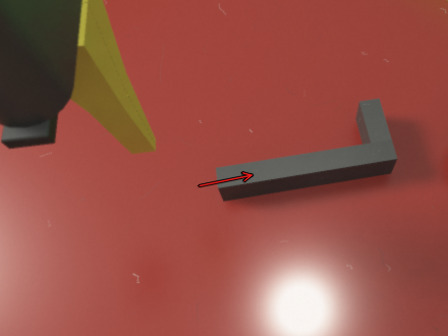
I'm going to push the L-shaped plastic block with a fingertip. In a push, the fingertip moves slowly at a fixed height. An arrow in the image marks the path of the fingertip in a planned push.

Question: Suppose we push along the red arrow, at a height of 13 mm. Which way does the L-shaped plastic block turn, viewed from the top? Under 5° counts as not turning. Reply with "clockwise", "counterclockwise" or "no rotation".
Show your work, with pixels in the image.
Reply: The push goes from (199, 185) to (251, 175).
In the image, it goes mostly right.
The center of mass is at (321, 161).
The push's line passes through the center of mass.
Pushing right, through the center of mass, slides it with almost no turn.
Answer: no rotation
